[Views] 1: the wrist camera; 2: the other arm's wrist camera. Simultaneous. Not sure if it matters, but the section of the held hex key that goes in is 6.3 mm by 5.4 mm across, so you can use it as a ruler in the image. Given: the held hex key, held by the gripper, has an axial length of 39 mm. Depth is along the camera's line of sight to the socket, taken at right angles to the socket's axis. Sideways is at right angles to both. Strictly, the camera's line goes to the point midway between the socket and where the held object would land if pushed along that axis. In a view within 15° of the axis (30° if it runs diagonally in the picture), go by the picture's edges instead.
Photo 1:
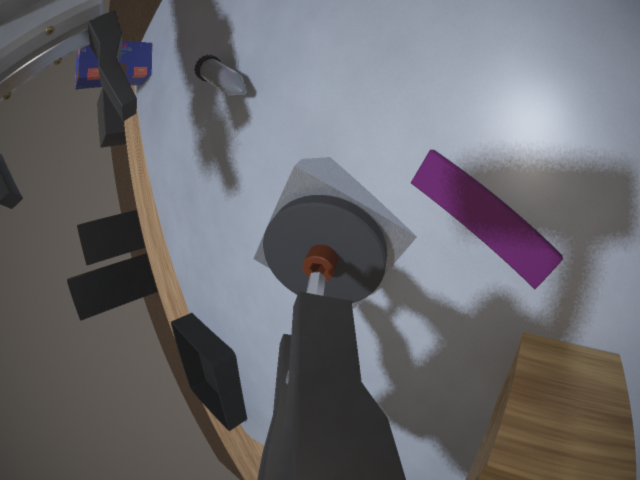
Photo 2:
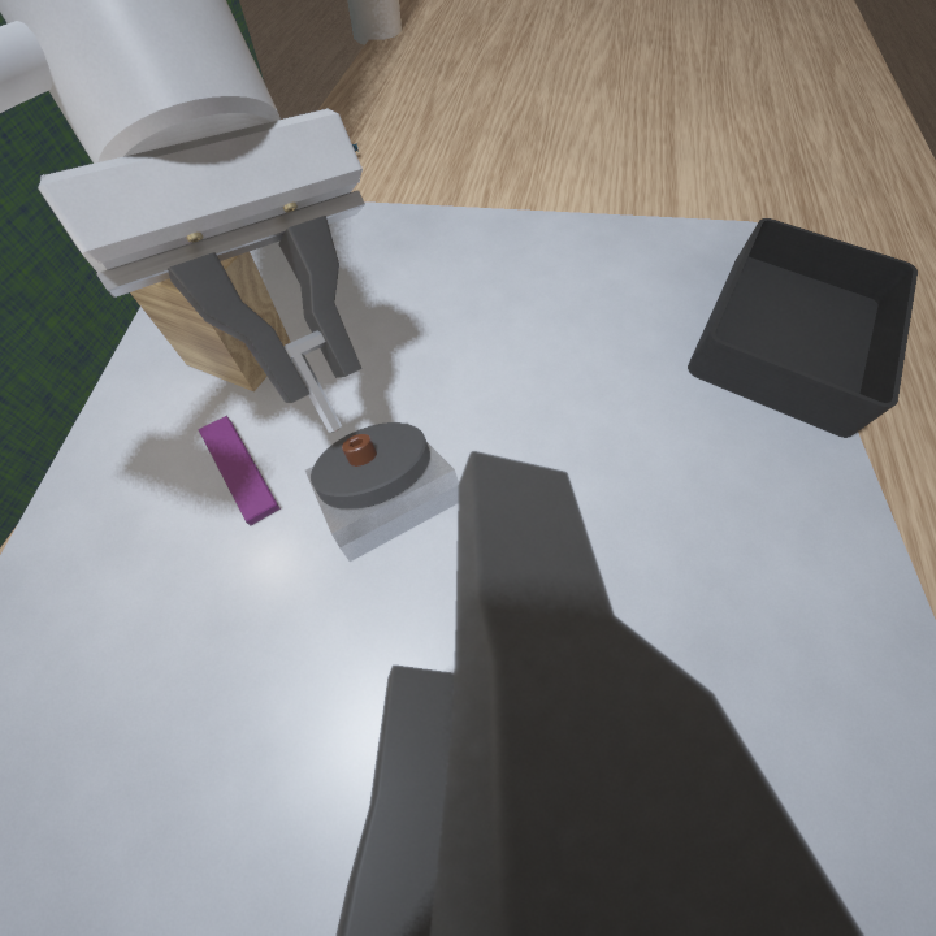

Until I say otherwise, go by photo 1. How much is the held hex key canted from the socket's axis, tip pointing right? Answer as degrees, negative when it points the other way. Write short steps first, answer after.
Tip at (317, 277)
10 mm back along its center line: (314, 297)
If it were straight, that would be at (309, 296)
The difference has a component of 4.9 px right
At about 2.94 px/mm, that's 4.9 / 2.94 = 1.7 mm
Its tail end leans asin(1.7 / 10) = 10° that way, so its tip points left
Answer: -10

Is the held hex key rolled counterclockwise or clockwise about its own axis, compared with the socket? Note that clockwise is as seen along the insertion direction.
Counterclockwise

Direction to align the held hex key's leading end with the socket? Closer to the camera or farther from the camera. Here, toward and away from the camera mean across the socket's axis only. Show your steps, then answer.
Photo 1: tip at (317, 277), socket at (317, 270)
Photo 2: tip at (335, 429), socket at (355, 442)
Let g be the gap along the axis, d the offset away from photo 1's camera, and s the offset to the right in photo 1
s ≈ 0.9 mm
In photo 1 it looks 2.5 mm out along the axis: 0.68 g + 0.73 d = 2.5
In photo 2 it looks -5.5 mm across the axis (right is positive): 0.97 d - 0.22 s = -5.5
Solving: g = 9.5 mm, d = -5.5 mm
Answer: Farther
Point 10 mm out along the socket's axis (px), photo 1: (310, 286)
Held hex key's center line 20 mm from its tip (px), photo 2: (312, 387)
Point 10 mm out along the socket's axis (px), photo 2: (347, 423)
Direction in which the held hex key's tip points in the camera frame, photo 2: [0.33, 0.82, 0.46]
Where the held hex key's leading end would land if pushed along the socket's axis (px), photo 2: (344, 447)
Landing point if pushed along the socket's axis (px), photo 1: (323, 261)
